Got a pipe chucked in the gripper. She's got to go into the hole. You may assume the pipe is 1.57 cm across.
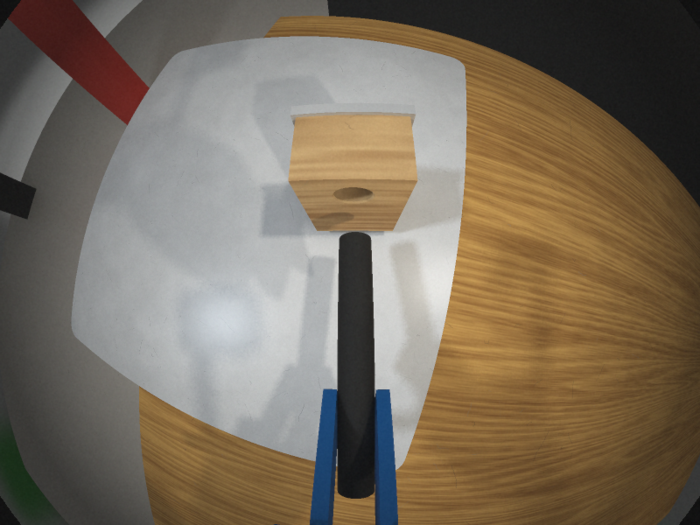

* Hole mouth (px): (353, 196)
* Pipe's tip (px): (355, 239)
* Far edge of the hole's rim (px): (353, 202)
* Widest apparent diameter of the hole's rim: 39 px
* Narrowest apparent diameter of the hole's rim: 15 px
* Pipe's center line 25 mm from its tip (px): (355, 288)
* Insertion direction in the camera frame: [0.01, -0.99, 0.14]
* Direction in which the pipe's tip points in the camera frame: [0.00, -0.92, 0.39]
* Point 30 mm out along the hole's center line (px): (352, 264)
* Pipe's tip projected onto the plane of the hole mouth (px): (355, 210)
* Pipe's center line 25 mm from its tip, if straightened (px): (354, 291)
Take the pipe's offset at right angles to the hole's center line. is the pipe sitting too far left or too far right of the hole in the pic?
too far right
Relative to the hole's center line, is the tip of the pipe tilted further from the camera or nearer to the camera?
Further
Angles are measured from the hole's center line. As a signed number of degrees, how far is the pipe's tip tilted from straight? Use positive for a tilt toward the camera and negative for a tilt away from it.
-15°
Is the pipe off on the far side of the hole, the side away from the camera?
Yes
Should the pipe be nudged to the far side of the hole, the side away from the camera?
No
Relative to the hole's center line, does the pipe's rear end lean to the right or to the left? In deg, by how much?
1° right
